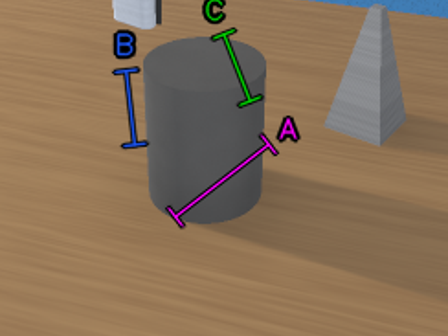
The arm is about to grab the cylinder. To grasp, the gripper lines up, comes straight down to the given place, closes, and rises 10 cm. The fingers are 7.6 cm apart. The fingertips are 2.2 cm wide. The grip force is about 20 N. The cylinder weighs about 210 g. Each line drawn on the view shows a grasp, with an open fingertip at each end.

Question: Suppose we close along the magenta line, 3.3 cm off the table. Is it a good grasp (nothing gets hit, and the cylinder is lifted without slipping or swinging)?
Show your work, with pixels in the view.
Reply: Open fingertips: (175, 216) and (268, 144)
Way in: a finger hits the cylinder at (266, 66).
Answer: No
